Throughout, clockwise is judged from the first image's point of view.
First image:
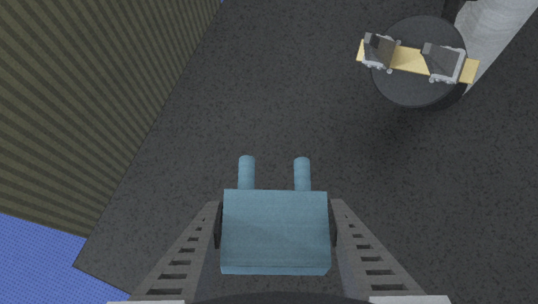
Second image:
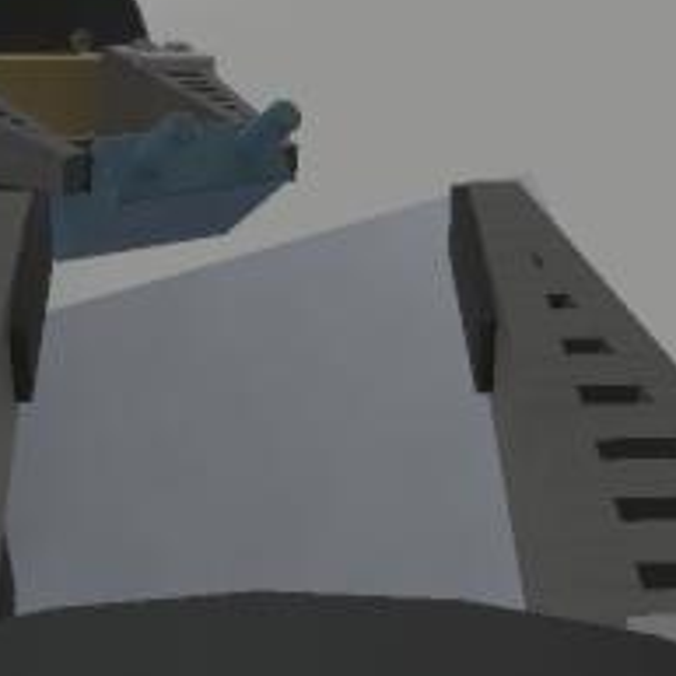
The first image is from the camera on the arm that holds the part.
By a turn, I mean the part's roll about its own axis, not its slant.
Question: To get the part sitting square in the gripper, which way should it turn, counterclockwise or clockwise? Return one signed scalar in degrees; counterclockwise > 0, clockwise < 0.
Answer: 5
